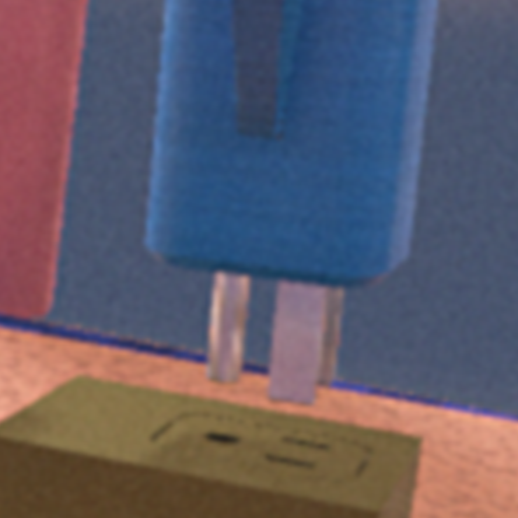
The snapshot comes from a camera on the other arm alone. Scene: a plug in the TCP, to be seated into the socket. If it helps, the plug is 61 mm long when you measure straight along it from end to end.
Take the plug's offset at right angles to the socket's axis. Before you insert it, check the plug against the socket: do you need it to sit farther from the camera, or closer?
Farther

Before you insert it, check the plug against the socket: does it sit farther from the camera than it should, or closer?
Closer

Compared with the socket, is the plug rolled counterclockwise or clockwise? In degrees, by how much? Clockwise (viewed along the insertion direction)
1° clockwise

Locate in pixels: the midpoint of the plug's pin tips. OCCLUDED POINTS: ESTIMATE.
(263, 386)

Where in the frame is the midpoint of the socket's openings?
(262, 445)

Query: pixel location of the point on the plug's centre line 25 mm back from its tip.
(281, 214)

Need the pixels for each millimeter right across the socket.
7.1

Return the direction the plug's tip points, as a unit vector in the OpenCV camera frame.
[-0.04, 0.98, 0.20]

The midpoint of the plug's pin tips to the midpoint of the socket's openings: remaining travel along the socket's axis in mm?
10 mm

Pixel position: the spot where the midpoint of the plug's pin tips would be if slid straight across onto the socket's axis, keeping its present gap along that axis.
(271, 380)

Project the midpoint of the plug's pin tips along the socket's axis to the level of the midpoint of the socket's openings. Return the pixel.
(255, 452)

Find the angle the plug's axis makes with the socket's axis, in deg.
3
